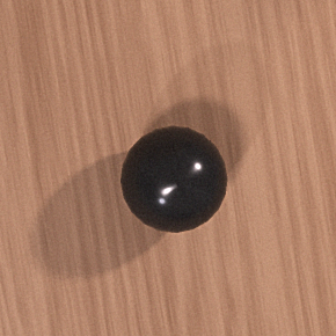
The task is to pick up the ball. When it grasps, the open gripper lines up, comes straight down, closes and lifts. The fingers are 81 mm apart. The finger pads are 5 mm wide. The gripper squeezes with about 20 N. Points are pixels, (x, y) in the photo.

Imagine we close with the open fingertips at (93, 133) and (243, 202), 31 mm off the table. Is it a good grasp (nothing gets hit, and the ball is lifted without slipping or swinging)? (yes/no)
yes
